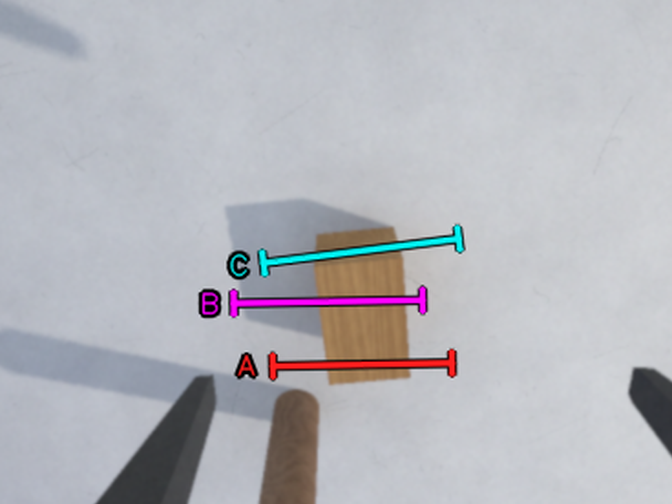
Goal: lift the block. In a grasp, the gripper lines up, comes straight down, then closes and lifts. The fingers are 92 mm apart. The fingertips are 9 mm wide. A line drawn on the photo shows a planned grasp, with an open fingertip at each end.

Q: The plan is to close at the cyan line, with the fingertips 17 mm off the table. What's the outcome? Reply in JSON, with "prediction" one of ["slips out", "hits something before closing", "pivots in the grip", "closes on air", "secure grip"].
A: {"prediction": "secure grip"}
